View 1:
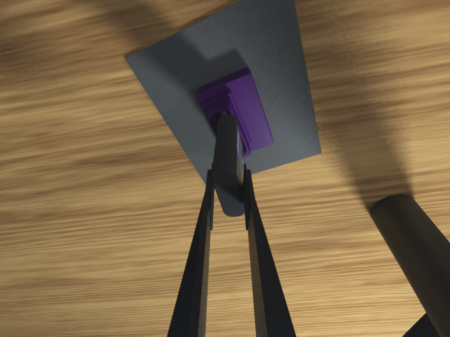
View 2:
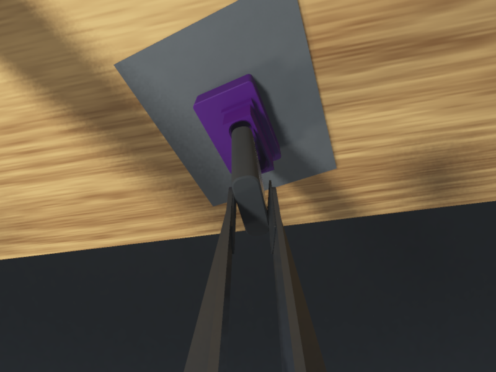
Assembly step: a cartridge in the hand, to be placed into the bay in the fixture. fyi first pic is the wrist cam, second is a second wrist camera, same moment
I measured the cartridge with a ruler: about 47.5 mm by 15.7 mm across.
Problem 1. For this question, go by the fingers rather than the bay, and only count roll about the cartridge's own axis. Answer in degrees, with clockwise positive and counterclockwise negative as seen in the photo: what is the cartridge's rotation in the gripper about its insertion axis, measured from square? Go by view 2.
-12°
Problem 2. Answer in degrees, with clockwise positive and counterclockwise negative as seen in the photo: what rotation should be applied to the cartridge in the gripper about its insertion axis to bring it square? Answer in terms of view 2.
+12°
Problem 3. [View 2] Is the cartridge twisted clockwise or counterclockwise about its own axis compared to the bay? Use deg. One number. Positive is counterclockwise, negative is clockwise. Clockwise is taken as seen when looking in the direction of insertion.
-10
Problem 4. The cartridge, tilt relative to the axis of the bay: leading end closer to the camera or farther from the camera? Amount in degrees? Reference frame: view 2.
3 degrees farther
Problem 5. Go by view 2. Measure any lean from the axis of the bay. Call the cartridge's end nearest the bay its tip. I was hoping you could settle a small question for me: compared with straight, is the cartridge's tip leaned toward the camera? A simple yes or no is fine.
No
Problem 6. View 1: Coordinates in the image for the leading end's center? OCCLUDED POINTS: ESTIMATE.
x=232, y=138
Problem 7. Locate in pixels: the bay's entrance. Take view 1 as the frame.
x=229, y=136
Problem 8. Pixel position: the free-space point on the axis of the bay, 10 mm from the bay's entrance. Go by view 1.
x=229, y=142
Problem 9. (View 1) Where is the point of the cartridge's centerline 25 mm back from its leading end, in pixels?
x=231, y=156
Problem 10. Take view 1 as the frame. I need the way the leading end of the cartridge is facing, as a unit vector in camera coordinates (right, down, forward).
[0.05, -0.69, 0.72]
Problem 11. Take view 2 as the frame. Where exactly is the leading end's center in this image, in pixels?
x=247, y=154
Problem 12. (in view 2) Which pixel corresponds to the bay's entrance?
x=250, y=148
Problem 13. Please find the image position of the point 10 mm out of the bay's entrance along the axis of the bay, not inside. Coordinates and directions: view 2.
x=250, y=155
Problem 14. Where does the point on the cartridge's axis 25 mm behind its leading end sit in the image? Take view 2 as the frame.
x=248, y=171
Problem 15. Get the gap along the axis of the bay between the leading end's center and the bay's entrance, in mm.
6
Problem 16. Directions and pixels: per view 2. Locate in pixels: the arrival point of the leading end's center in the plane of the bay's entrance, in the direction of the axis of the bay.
x=247, y=150
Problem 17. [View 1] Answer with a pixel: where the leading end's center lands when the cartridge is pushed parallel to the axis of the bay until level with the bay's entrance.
x=231, y=134
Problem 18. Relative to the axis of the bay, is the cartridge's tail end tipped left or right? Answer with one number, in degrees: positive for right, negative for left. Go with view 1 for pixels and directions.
-3
